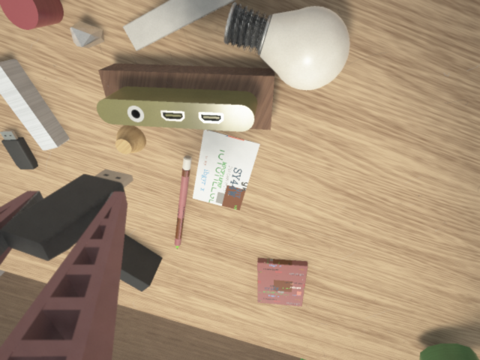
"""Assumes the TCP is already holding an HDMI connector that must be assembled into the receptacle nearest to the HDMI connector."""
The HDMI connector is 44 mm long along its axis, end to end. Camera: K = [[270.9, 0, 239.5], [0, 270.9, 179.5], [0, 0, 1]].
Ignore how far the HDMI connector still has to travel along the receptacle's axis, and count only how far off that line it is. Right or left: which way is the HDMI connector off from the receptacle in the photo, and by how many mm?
Right, 3.7 mm

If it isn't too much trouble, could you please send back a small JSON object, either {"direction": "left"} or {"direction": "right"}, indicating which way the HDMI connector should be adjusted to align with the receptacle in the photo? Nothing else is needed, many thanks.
{"direction": "left"}

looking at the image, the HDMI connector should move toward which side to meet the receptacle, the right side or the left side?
the left side

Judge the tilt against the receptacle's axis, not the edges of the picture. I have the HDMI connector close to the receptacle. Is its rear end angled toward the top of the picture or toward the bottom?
Top

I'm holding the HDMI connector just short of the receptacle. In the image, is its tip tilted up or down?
Down

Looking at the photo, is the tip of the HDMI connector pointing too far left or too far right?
It's pointing too far right.

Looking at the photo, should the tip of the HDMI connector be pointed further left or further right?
It should be pointed further left.

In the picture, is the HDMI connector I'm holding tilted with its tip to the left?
No

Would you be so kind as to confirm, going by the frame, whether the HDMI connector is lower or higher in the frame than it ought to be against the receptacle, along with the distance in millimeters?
Higher, 3.2 mm

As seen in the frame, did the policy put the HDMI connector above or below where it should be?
Above
